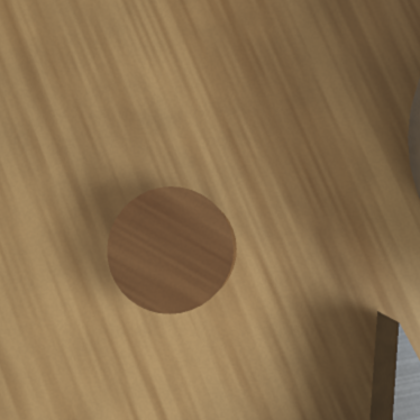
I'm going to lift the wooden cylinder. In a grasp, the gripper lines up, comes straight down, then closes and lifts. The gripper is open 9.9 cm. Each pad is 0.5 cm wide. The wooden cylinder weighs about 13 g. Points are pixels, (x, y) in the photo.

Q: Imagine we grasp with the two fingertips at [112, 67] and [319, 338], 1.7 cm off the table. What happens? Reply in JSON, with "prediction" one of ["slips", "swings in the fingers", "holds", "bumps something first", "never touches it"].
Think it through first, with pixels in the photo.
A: Way in: clear.
The fingers overlap it by 0.5 cm from their tips.
They meet a corner or a slope.
That's too steep for friction to hold.
Answer: {"prediction": "slips"}
